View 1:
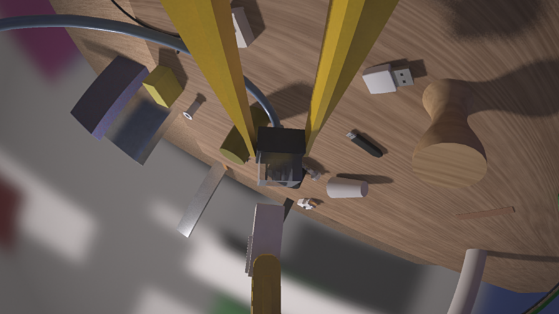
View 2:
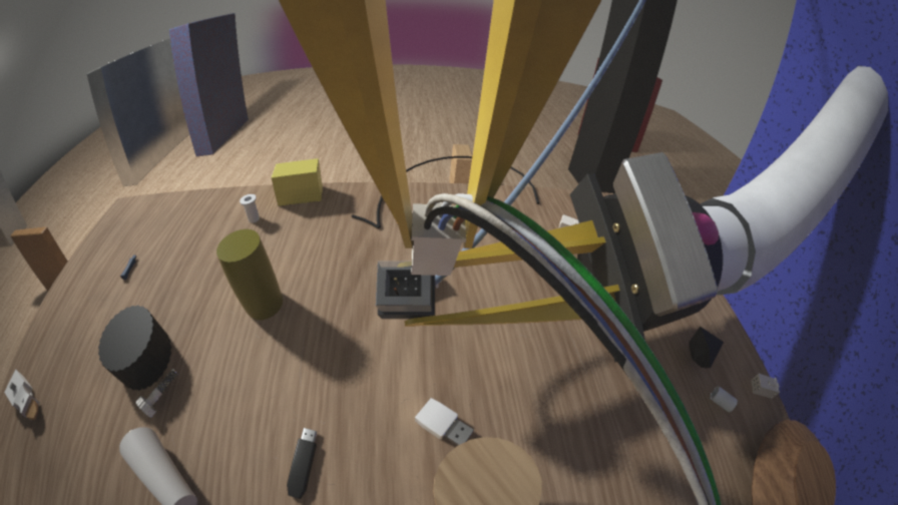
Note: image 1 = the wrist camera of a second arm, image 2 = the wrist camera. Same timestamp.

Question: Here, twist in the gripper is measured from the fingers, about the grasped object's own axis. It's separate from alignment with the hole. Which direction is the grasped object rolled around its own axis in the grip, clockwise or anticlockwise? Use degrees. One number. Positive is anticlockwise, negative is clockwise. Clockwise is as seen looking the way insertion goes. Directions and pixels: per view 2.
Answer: 0
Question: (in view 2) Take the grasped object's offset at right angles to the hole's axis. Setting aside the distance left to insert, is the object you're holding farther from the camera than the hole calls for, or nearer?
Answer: Farther
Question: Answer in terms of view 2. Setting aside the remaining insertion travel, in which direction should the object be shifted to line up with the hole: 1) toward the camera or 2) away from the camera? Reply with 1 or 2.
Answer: 1
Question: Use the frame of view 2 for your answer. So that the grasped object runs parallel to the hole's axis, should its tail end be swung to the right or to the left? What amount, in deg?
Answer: left, 7°
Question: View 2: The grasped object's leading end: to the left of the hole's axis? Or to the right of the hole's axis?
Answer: right
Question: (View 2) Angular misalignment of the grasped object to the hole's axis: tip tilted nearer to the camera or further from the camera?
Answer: nearer
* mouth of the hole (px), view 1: (277, 183)
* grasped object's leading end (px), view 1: (269, 206)
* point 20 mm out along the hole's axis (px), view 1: (276, 225)
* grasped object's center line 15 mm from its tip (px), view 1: (265, 242)
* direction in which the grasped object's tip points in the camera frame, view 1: [0.10, -0.92, 0.37]
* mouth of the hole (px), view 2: (403, 282)
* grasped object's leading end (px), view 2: (431, 261)
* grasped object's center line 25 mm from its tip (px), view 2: (437, 227)
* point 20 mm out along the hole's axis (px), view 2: (397, 267)
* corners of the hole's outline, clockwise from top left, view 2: (386, 269), (421, 269), (421, 296), (384, 296)
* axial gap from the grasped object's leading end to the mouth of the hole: 11 mm
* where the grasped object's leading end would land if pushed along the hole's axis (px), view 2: (431, 270)
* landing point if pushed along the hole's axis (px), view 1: (269, 180)
